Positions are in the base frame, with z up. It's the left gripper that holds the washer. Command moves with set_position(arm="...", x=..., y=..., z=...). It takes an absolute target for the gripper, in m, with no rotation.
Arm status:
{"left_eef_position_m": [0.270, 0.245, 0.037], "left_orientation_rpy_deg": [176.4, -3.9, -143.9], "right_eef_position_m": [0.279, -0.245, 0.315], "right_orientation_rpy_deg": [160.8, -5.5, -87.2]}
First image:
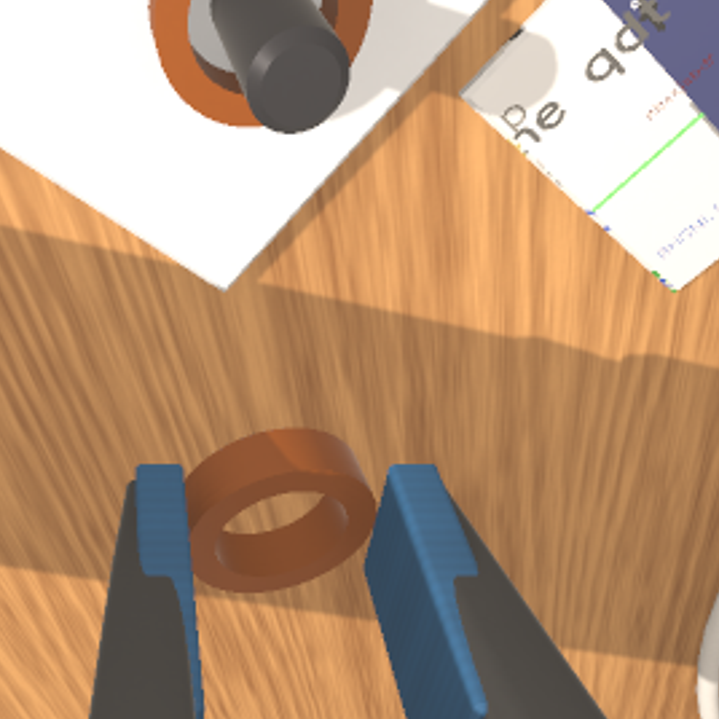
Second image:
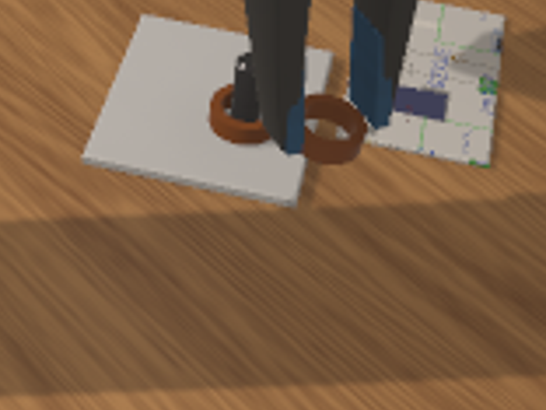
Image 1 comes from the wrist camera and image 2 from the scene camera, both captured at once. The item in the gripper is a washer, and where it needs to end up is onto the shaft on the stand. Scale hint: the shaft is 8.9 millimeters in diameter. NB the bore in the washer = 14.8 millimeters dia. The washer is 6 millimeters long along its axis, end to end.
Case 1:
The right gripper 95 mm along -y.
set_position(arm="right", x=0.279, y=-0.340, z=0.315)
